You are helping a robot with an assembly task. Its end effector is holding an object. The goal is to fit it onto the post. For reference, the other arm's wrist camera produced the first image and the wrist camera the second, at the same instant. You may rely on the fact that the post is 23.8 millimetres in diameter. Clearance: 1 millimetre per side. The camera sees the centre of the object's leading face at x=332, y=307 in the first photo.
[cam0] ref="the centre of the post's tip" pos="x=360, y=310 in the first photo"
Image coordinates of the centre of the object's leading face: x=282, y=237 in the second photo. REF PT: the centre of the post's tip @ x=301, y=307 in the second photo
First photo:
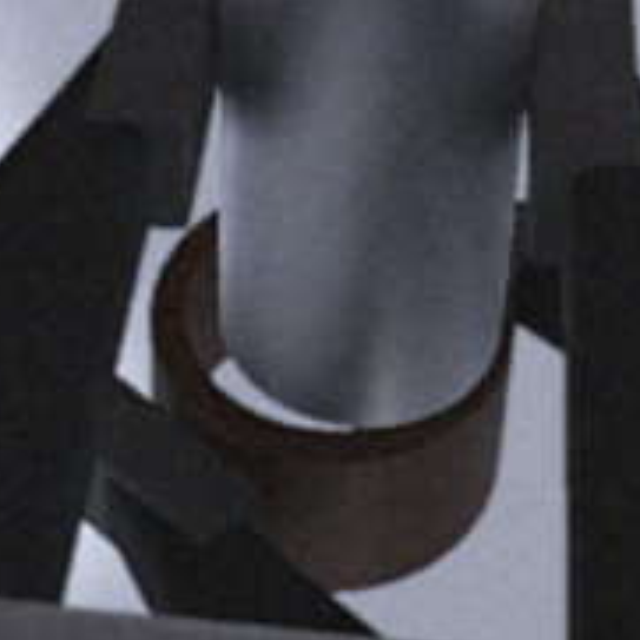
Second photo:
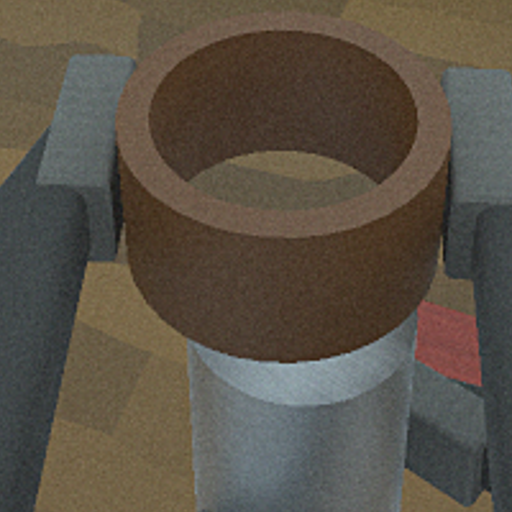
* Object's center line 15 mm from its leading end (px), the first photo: x=327, y=420
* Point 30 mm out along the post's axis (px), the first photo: x=347, y=536
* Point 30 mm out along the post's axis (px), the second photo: x=305, y=84
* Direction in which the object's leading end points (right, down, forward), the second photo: [0.02, 0.82, 0.57]
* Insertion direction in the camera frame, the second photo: [0.02, 0.82, 0.57]
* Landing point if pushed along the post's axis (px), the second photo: x=281, y=270
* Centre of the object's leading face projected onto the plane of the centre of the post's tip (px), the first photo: x=334, y=266
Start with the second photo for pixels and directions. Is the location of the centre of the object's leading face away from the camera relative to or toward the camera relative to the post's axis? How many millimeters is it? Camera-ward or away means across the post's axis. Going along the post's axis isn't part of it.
Away, 4.9 mm
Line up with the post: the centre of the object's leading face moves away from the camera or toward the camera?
Toward
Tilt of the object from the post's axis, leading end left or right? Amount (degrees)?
0°
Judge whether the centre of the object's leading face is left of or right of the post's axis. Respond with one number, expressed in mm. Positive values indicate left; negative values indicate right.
2.1
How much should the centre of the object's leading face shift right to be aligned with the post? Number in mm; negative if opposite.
2.1
